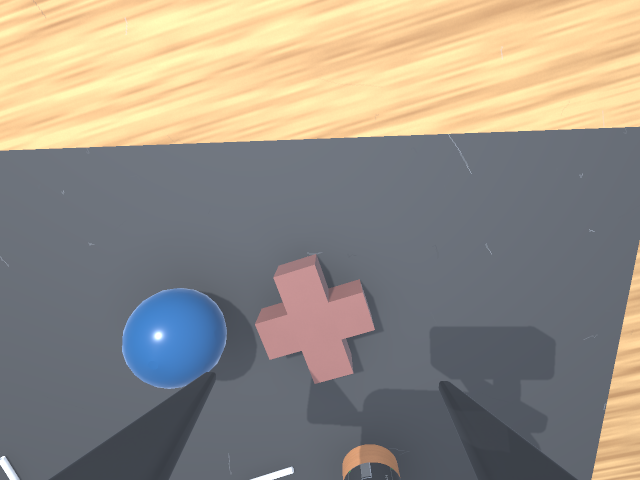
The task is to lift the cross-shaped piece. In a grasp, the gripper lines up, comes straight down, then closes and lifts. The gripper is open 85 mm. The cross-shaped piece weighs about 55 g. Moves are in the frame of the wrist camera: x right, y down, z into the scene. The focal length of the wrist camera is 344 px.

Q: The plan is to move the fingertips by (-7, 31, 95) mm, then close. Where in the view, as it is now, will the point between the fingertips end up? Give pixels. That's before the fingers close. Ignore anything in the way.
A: (313, 369)

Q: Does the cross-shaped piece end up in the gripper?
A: No

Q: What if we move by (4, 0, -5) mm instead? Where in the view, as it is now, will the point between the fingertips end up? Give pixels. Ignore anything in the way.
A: (338, 386)

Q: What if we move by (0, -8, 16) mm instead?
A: (325, 346)

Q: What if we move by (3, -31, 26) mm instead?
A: (331, 289)

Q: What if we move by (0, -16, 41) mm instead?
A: (325, 314)

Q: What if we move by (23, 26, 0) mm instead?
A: (388, 449)

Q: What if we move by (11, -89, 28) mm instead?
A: (348, 163)

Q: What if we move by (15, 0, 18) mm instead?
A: (359, 363)
